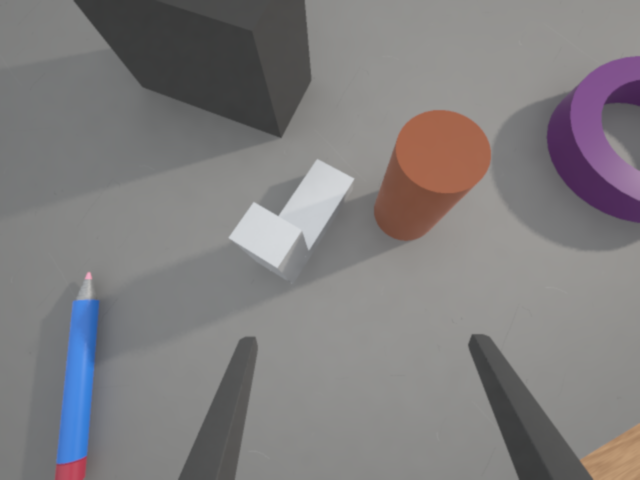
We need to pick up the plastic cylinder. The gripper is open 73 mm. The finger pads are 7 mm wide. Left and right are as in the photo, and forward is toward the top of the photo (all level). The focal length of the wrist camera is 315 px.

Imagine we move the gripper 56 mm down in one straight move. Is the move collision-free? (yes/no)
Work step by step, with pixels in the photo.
Path of the gripper's tip: (362, 340) to (352, 335)
Height above the table: 95 mm to 40 mm
Nothing is in the way.
Answer: yes
